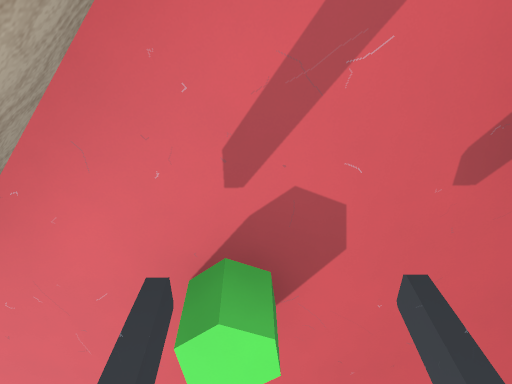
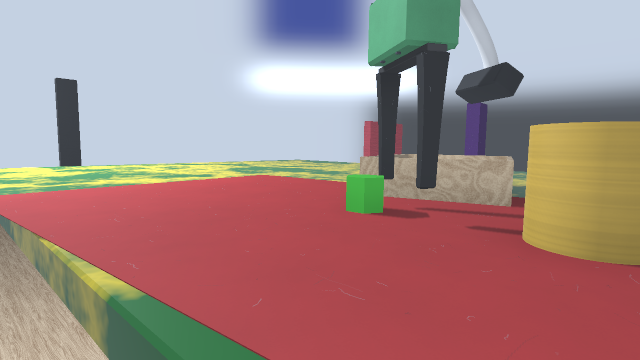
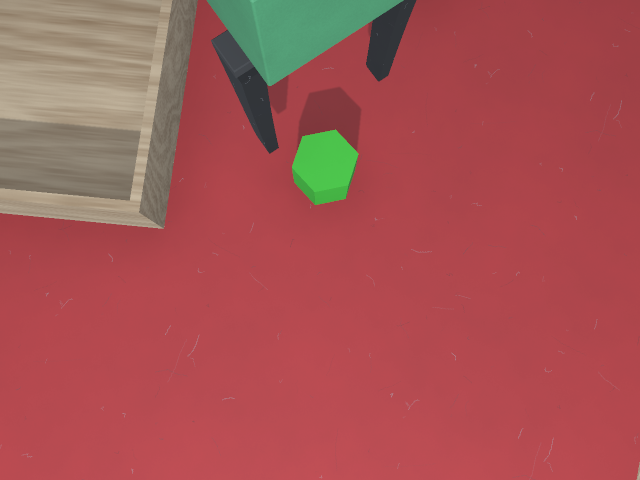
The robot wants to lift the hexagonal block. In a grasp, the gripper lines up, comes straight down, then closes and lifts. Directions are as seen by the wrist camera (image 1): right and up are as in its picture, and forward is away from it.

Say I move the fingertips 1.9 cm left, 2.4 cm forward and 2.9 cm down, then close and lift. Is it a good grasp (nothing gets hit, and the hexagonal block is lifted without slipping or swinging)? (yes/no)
yes

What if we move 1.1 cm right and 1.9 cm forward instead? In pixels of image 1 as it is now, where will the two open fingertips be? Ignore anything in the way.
(212, 276) and (409, 274)

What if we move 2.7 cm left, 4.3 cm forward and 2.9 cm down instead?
(134, 328) and (301, 326)

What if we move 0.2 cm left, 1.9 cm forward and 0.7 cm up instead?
(177, 258) and (373, 255)
